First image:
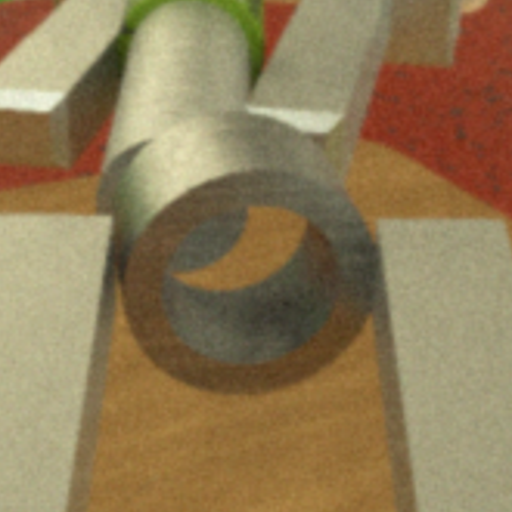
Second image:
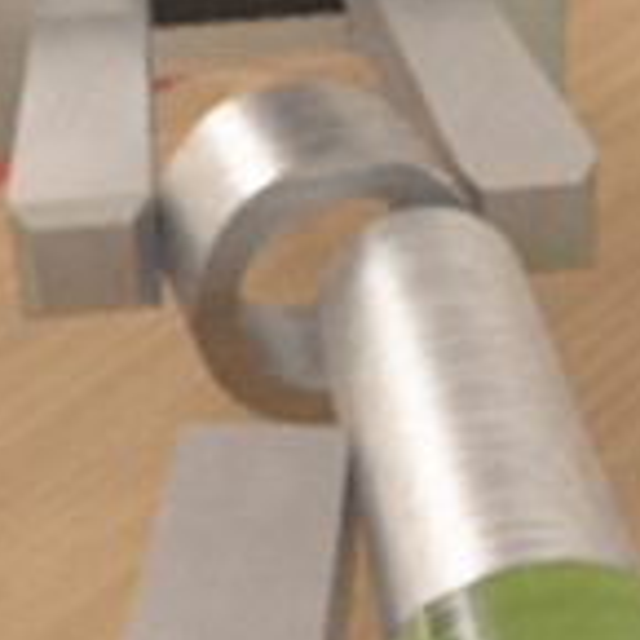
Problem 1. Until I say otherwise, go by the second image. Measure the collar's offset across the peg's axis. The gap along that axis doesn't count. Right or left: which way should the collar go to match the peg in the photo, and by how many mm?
Right, 6.5 mm
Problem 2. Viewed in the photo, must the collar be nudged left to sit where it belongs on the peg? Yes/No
No
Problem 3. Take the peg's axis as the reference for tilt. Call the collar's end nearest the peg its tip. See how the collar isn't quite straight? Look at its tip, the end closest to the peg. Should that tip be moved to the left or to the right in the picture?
Left
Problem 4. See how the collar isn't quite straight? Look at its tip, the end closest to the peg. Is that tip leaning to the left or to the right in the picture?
Right
